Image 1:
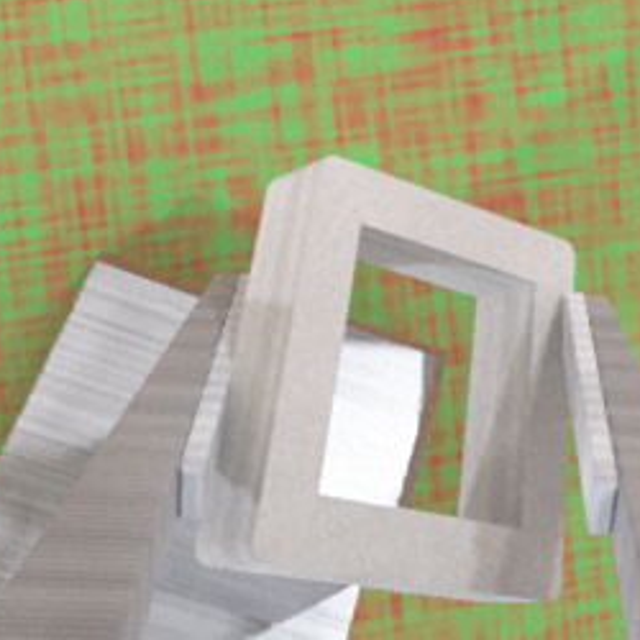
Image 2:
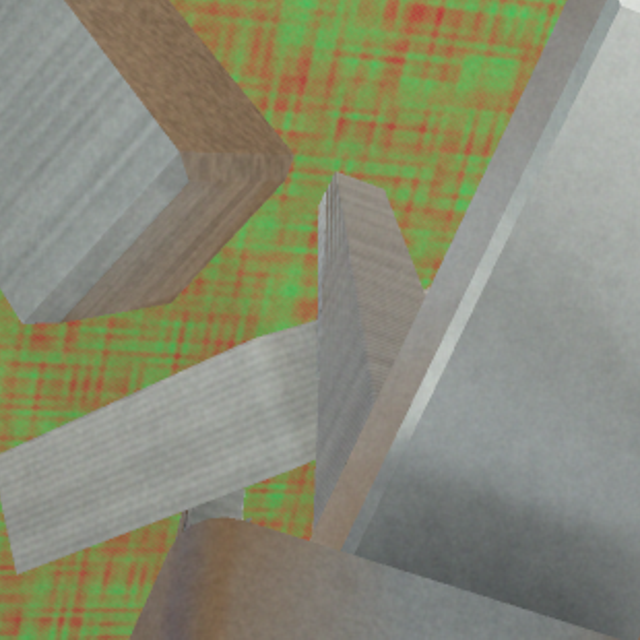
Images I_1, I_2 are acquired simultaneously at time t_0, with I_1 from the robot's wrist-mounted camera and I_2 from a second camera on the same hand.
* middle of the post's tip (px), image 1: (334, 413)

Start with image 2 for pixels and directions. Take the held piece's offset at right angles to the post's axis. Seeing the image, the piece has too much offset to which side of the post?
The left

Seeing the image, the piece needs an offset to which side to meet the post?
The right
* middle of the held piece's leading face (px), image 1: (380, 387)
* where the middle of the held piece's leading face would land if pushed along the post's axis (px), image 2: (169, 258)

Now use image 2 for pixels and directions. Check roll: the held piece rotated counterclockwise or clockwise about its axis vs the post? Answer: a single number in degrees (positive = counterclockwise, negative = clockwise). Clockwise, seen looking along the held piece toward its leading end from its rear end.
+11

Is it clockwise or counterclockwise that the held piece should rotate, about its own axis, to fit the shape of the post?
clockwise
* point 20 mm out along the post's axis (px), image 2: (292, 404)

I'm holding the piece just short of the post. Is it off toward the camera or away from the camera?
It's off away from the camera.
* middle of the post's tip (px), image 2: (179, 247)
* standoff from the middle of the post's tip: 13.6 mm
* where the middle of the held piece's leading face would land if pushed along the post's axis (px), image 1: (347, 418)

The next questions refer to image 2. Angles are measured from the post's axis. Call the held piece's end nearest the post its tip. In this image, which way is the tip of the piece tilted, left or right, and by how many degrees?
Right, 19 degrees
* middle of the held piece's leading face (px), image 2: (244, 362)
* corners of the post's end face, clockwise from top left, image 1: (284, 302), (435, 357), (389, 534), (220, 477)
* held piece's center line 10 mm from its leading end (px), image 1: (438, 375)

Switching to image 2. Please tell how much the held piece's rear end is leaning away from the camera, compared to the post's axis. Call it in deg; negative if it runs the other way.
+10
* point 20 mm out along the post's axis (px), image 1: (383, 366)

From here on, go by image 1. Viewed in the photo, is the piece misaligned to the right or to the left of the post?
Right
